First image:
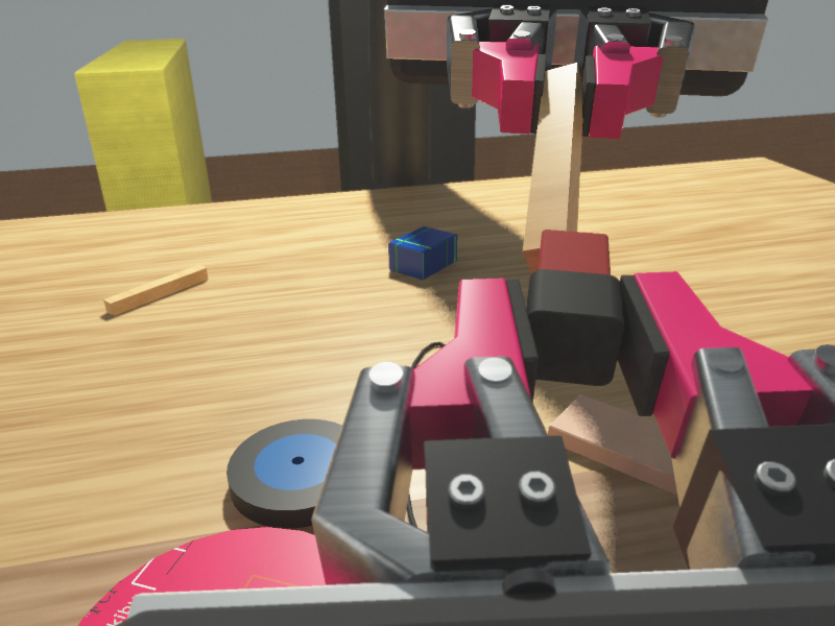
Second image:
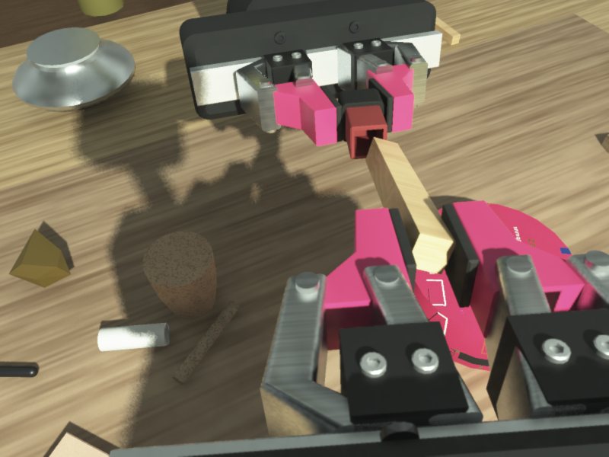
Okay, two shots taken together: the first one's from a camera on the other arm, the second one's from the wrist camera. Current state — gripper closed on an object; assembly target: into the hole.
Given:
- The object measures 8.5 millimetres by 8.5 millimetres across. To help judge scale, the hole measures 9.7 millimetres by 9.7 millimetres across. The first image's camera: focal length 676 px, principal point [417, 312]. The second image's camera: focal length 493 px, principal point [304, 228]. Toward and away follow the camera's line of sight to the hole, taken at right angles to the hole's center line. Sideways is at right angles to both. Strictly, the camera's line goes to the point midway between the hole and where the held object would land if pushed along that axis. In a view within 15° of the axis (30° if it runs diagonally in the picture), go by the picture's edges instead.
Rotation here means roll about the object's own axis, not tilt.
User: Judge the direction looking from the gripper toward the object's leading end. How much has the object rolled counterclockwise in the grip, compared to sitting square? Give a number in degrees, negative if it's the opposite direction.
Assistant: -19
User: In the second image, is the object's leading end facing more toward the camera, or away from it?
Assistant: away
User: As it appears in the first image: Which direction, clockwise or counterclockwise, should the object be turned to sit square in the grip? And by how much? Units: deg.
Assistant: clockwise, 19 deg
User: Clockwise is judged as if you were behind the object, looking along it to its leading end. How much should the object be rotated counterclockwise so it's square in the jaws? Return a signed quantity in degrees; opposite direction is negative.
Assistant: 19
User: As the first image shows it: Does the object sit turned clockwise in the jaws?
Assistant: no
